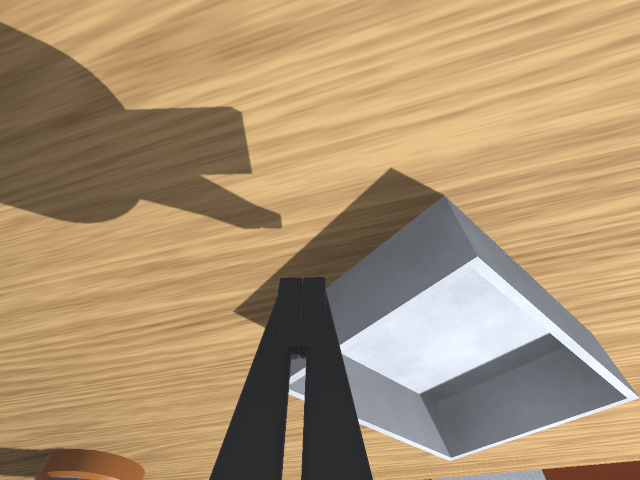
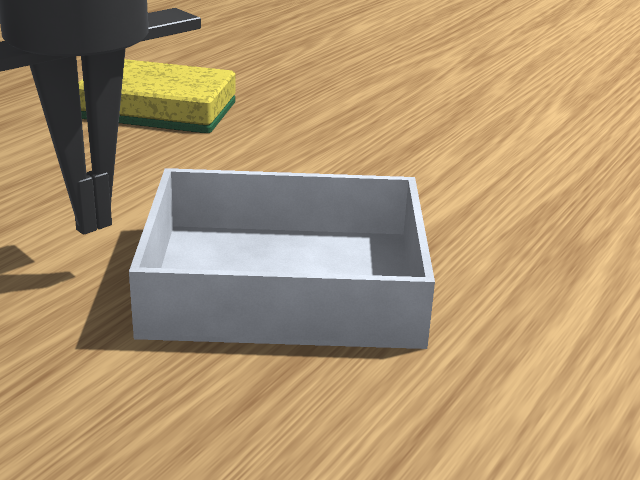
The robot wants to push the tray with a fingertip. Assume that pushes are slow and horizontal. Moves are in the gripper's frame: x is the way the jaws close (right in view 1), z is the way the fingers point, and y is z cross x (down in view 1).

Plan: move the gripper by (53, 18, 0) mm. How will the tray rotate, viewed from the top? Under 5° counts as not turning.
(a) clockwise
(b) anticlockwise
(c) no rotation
a

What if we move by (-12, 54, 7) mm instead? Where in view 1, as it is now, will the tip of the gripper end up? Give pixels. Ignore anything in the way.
(286, 349)

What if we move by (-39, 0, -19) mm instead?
(186, 326)

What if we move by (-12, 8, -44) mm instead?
(258, 410)

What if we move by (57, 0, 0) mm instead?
(451, 281)

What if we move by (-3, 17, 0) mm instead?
(297, 312)

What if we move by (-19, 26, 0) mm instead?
(264, 326)

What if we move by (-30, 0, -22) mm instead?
(211, 332)

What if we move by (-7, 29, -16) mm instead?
(288, 364)
